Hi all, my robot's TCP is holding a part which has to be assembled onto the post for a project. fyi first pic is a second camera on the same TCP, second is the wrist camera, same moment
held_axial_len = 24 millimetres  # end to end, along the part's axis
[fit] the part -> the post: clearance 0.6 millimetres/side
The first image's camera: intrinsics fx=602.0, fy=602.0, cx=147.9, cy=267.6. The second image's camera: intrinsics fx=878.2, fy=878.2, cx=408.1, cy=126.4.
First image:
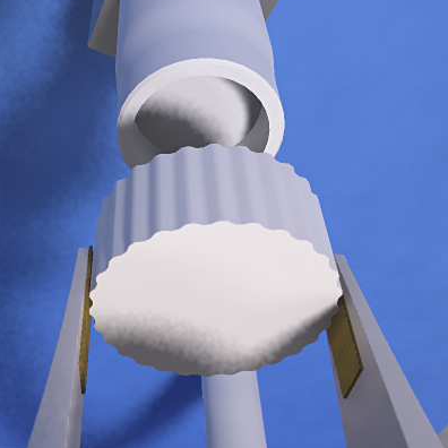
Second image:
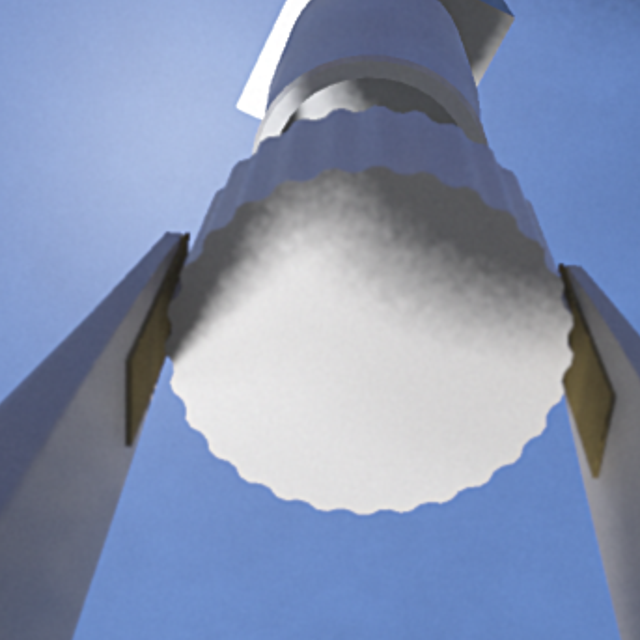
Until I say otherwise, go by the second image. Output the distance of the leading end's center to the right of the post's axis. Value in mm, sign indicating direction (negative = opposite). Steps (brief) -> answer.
Leading end at (371,268), post at (371,171)
Gap along the axis ≈ 40.0 mm
Pushed straight on, it lands at (373,172)
Its miss has a component of 2.6 px to the right
Scale that way ≈ 4.91 px/mm
Offset = 2.6 / 4.91 = 0.5 mm
=> 0.5
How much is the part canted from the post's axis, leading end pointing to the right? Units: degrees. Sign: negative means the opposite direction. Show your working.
Leading end at (371,268)
20 mm back along its center line: (370,338)
If it were straight, that would be at (370,338)
The difference has a component of 0.6 px to the right
At about 7.16 px/mm, that's 0.6 / 7.16 = 0.1 mm
Its back end leans asin(0.1 / 20) = 0° that way
=> 0
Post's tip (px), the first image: (200,137)
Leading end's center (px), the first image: (207,235)
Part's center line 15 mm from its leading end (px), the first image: (211,281)
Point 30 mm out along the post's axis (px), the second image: (369,239)
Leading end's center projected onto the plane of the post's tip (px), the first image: (198,137)
